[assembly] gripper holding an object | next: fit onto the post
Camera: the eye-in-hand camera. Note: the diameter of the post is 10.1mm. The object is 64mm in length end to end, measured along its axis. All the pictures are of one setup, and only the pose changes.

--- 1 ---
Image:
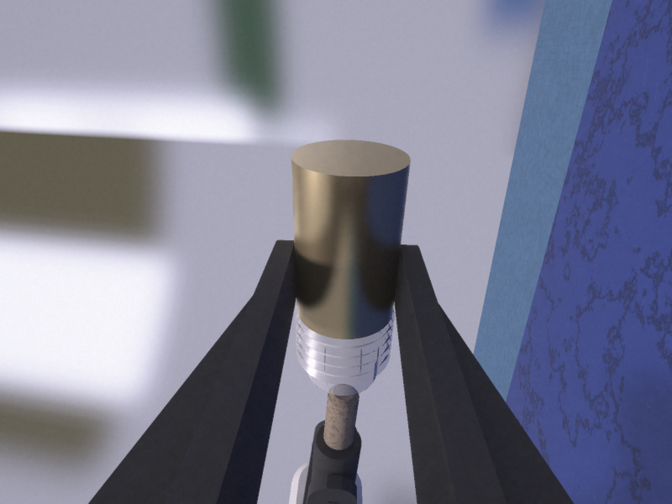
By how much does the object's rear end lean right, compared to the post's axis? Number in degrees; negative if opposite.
-3
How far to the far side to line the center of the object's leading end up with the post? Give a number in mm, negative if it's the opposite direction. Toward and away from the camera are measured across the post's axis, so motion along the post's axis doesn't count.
1.9
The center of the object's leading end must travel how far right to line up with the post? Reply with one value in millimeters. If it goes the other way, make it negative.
1.3
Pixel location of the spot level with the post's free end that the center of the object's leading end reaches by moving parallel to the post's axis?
(339, 396)

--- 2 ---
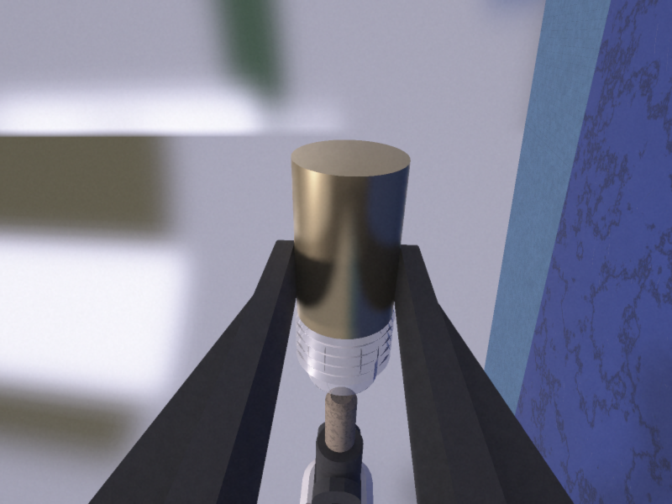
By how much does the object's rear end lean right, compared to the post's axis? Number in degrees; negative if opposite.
0
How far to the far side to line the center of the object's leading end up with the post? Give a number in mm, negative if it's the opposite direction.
0.0
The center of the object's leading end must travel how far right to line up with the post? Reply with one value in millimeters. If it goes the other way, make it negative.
0.0
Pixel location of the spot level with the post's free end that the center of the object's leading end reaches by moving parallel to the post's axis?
(341, 395)

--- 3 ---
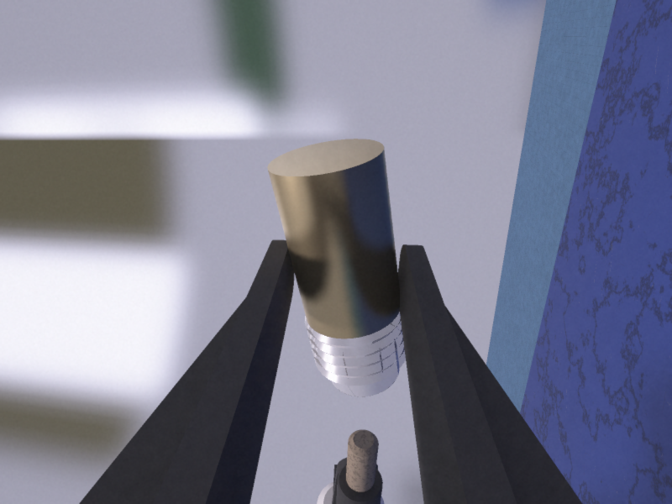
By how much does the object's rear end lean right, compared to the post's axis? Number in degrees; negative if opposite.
-11
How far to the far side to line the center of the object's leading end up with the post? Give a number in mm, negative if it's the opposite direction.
-1.8
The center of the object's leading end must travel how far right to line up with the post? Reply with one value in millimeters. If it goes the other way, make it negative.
1.4
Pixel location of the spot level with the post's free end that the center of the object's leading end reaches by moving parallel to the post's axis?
(359, 434)
